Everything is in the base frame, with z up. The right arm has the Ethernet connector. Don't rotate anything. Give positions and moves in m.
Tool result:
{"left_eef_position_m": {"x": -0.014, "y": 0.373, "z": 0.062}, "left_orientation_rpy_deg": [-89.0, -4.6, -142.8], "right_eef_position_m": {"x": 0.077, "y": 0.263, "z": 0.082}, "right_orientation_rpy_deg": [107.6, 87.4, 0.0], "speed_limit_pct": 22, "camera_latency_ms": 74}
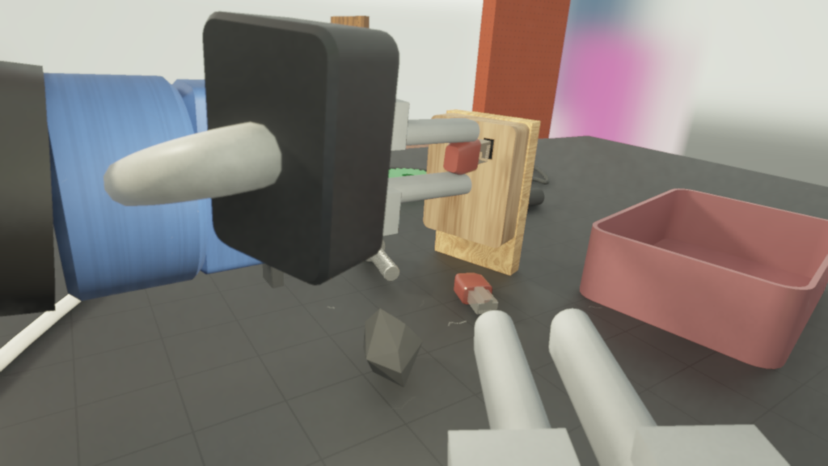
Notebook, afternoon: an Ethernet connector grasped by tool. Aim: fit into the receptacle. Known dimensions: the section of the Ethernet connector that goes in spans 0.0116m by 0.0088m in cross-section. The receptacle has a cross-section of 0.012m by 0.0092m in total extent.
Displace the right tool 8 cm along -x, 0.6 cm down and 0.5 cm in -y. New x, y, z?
{"x": -0.003, "y": 0.258, "z": 0.076}
